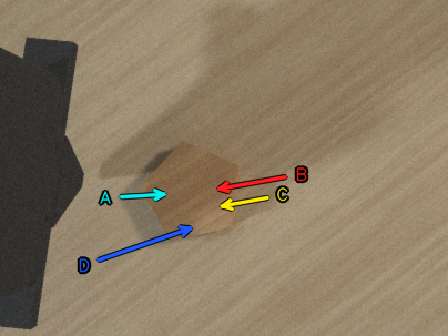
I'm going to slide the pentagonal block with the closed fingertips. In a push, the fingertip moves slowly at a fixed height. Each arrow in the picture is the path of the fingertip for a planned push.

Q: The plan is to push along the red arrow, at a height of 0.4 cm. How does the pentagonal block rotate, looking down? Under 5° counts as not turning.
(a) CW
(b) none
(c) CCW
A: b
